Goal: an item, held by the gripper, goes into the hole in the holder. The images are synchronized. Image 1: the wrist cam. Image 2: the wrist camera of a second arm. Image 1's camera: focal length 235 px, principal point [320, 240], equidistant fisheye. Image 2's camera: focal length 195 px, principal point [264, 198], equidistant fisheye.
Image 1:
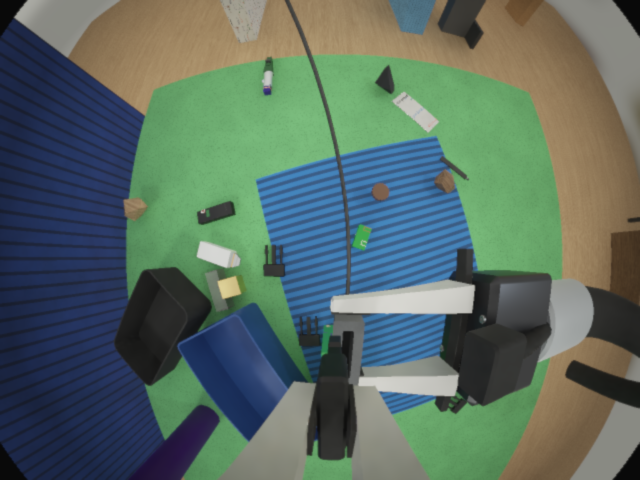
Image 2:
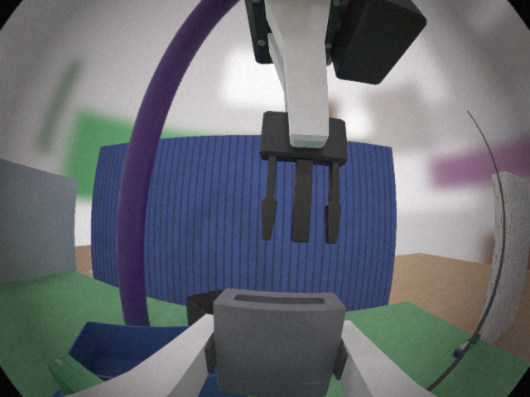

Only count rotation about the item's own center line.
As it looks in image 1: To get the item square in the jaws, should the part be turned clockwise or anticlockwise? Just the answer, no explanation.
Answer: clockwise

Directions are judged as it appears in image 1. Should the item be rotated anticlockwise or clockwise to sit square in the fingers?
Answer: clockwise
